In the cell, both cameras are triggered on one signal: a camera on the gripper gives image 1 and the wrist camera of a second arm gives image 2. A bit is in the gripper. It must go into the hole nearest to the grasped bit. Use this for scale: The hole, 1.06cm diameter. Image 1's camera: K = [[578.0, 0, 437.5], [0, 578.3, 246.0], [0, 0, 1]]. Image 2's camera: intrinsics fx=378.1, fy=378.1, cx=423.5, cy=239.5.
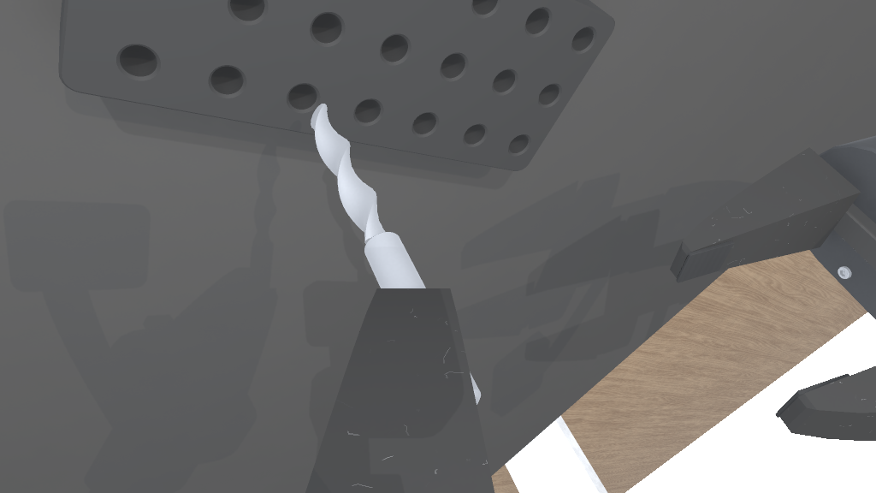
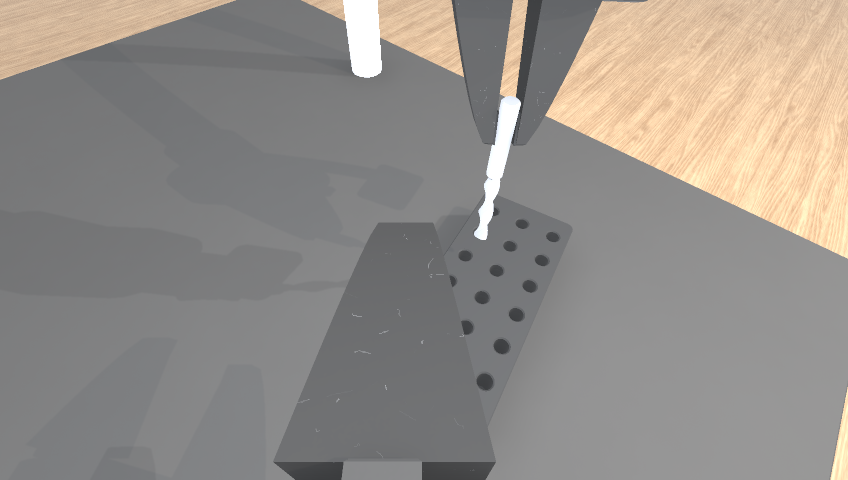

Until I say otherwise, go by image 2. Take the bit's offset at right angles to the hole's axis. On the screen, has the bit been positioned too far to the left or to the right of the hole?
It has been positioned too far to the right.
